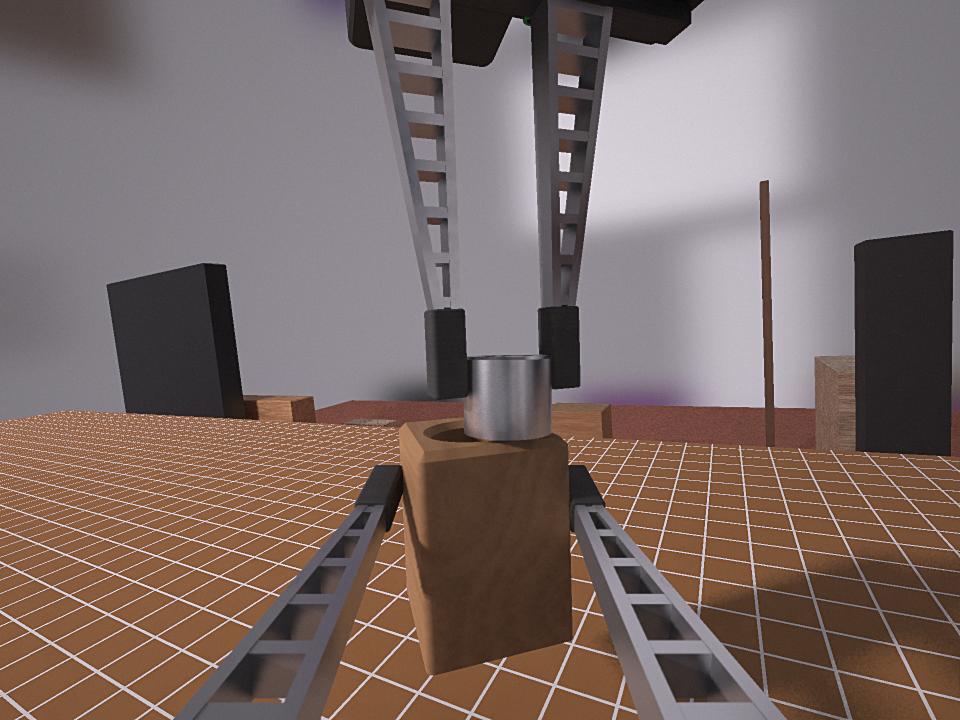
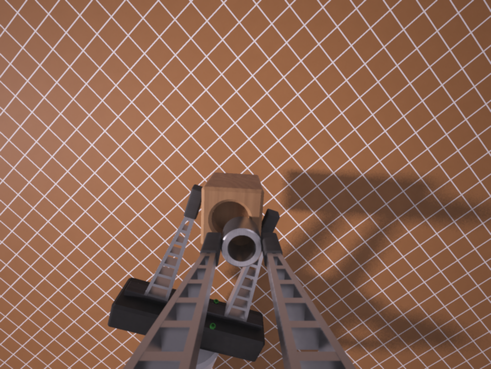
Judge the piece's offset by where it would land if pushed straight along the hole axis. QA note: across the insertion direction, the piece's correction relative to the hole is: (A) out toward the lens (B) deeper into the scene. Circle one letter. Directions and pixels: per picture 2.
A
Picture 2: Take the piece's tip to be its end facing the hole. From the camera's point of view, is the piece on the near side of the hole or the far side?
The far side.
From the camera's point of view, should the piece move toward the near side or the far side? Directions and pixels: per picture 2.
Toward the near side.
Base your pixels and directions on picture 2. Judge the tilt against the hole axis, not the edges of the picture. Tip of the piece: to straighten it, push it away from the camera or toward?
Toward
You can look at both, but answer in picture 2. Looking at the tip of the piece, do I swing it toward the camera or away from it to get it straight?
Toward
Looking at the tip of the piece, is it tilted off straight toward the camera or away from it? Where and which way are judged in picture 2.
Away
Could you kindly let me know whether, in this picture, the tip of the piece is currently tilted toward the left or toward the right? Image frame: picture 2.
The tip is tilted toward the left.
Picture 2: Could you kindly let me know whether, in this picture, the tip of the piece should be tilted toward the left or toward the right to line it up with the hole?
The tip should be tilted toward the right.
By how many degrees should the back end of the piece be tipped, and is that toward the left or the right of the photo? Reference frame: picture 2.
2°, toward the left.
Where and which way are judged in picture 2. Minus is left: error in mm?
7.6 mm
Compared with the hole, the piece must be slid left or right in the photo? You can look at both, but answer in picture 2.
Left
